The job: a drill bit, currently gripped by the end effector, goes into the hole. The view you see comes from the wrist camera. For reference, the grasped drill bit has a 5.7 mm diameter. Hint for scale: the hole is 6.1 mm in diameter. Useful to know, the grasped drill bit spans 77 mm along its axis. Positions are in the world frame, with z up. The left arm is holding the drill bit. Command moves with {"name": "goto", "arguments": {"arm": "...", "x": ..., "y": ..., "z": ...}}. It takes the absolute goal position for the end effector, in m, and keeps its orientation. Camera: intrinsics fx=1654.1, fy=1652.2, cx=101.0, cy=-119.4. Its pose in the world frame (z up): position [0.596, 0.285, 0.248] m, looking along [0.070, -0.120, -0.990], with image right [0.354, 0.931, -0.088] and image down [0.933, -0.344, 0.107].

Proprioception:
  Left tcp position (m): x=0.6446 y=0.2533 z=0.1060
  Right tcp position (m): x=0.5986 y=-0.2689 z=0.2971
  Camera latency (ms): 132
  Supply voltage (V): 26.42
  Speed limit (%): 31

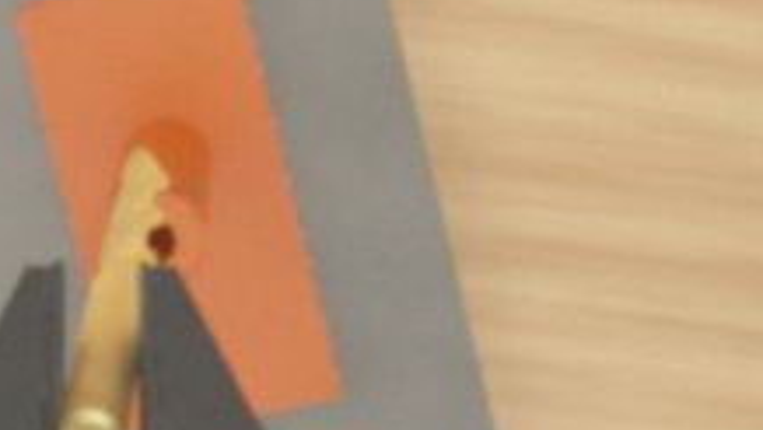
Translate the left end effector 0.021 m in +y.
{"name": "goto", "arguments": {"arm": "left", "x": 0.6446, "y": 0.2743, "z": 0.1060}}

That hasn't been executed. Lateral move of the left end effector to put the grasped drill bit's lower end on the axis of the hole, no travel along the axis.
{"name": "goto", "arguments": {"arm": "left", "x": 0.6540, "y": 0.2503, "z": 0.1060}}
